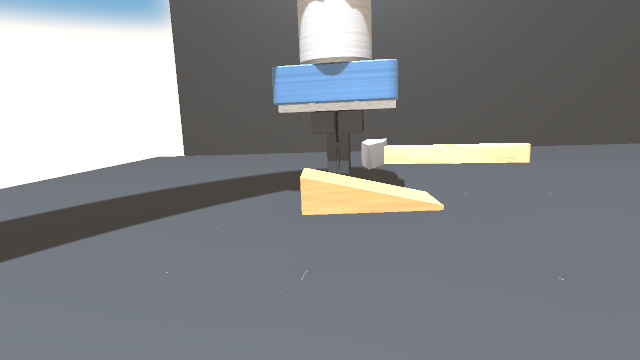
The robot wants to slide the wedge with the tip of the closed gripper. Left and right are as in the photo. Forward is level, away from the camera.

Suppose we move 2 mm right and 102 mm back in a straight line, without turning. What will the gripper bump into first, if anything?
The wedge
